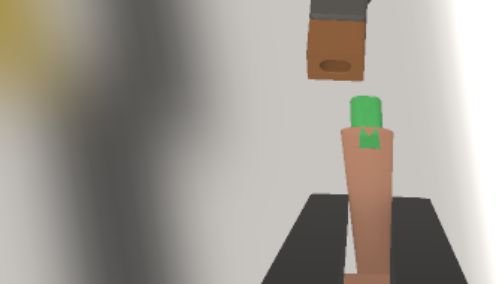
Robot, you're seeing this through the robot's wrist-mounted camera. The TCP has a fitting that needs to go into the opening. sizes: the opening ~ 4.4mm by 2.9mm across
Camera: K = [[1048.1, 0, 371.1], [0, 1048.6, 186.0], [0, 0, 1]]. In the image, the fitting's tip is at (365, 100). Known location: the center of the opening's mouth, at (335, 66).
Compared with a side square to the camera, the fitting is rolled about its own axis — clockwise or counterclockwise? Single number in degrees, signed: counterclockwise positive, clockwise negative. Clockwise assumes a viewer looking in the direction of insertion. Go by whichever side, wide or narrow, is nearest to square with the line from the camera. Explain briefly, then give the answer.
Across its leading end, its midline runs from (350, 99) to (381, 101)
Square to the camera, that would run from (349, 101) to (381, 99)
So it's rolled about 12° clockwise
Answer: -12

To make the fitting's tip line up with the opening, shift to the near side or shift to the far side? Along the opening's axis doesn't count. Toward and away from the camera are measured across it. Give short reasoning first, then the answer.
Leading end at (365, 100), opening at (335, 66)
Gap along the axis ≈ 8.5 mm
Pushed straight in, it lands at (368, 47)
Its miss has a component of 21.0 px to the near side
Scale that way ≈ 4.41 px/mm
Offset = 21.0 / 4.41 = 4.8 mm
Answer: far side

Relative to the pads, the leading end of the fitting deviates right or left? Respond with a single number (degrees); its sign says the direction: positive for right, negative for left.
-5

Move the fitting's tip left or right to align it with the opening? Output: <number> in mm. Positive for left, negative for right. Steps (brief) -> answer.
Leading end at (365, 100), opening at (335, 66)
Gap along the axis ≈ 8.5 mm
Pushed straight in, it lands at (368, 47)
Its miss has a component of 31.5 px right
Scale that way ≈ 7.35 px/mm
Offset = 31.5 / 7.35 = 4.3 mm
Answer: 4.3

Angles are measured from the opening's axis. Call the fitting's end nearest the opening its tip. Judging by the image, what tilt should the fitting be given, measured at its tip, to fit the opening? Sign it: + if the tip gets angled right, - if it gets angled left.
5°

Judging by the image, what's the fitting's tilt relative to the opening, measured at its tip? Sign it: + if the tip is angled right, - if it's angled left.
-5°

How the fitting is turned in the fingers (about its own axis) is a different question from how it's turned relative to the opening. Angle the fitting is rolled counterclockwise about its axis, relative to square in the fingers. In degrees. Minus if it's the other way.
-10

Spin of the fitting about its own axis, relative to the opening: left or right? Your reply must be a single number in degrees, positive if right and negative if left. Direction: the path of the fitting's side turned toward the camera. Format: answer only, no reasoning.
9

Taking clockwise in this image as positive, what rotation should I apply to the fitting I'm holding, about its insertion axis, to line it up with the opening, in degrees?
-9°

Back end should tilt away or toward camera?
toward

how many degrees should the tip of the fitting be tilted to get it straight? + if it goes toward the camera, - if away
-5°

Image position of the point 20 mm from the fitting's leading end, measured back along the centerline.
(372, 244)

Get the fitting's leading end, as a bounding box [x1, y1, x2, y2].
[349, 95, 381, 105]

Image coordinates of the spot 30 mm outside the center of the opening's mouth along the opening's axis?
(322, 263)

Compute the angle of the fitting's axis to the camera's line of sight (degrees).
61 degrees

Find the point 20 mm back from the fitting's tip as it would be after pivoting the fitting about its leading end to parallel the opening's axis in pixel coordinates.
(359, 237)

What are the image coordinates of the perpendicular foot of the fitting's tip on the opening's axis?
(332, 118)

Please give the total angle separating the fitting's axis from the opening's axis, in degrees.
7 degrees
